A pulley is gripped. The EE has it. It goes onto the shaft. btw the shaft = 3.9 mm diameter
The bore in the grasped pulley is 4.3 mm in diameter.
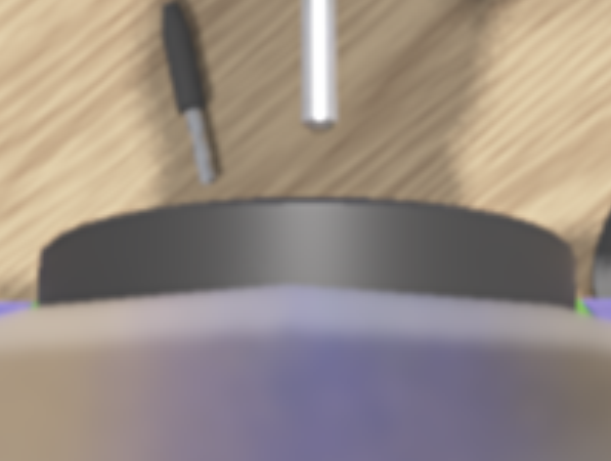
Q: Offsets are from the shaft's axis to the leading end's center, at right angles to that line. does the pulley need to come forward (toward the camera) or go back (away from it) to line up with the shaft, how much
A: back, 2.6 mm
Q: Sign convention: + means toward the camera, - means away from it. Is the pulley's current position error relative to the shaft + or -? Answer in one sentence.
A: The error is +.
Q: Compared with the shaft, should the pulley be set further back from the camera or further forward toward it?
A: Further back
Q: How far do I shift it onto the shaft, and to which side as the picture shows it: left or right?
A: 1.6 mm to the right
